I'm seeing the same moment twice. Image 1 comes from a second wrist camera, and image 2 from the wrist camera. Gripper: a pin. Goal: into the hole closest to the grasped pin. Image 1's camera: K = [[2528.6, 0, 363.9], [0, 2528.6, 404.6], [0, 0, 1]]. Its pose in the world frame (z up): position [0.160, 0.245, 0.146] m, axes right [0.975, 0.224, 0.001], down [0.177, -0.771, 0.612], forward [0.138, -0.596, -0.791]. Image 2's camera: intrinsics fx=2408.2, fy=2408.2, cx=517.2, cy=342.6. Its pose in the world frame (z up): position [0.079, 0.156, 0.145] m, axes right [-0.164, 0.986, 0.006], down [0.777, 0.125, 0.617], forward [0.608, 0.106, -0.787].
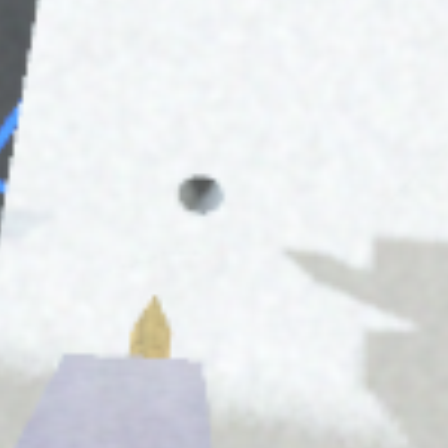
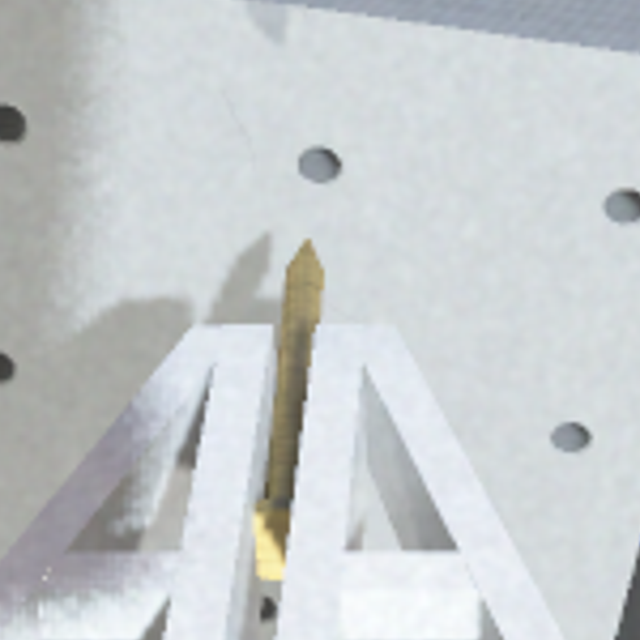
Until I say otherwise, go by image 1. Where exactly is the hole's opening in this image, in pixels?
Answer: (200, 197)
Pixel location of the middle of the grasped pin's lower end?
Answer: (155, 298)
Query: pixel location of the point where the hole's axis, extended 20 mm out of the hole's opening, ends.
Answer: (183, 391)
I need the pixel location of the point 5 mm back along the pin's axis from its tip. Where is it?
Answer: (149, 347)
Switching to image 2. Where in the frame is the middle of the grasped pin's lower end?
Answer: (307, 240)
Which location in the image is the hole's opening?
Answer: (319, 167)
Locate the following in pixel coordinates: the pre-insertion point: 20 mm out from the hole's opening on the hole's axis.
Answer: (299, 355)
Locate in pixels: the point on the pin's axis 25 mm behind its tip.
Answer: (284, 511)
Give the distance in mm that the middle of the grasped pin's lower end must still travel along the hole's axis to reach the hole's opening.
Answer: 11.2 mm
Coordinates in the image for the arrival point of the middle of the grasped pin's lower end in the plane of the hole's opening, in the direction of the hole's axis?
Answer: (318, 140)
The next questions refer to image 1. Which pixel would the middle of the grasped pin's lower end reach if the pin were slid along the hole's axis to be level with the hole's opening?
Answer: (166, 194)
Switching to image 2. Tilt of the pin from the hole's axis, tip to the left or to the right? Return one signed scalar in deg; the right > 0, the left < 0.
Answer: -1
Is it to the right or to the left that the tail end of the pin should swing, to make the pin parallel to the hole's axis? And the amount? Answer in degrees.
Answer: Left, 1 degree
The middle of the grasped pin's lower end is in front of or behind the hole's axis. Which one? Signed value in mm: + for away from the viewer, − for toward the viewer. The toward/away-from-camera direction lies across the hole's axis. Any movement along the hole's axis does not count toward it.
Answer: -2.1
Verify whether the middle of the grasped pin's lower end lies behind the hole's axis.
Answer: No
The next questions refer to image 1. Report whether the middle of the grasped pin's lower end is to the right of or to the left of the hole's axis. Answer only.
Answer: Left
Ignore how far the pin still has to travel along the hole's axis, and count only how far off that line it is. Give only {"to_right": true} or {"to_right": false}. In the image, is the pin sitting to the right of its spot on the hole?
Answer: {"to_right": false}
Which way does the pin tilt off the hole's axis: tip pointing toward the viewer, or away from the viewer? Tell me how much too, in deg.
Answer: Away, 1 degree
